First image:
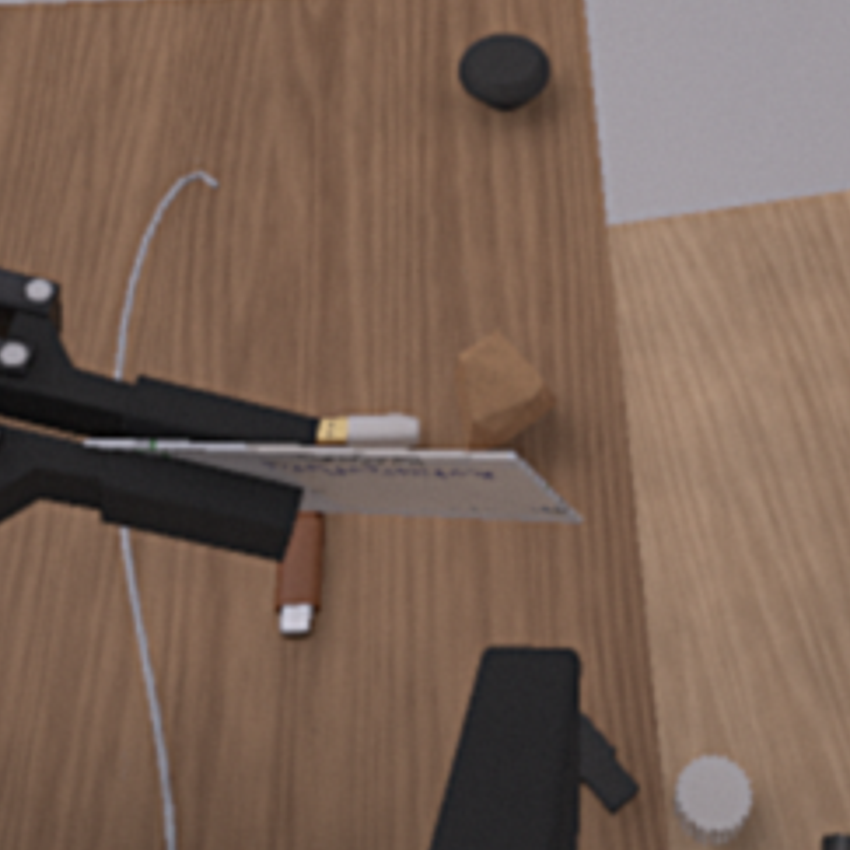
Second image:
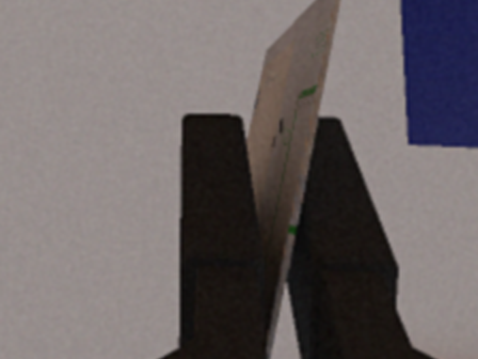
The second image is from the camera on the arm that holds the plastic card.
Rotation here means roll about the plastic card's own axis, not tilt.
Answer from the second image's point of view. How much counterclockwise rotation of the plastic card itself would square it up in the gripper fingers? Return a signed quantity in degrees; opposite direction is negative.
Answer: 13
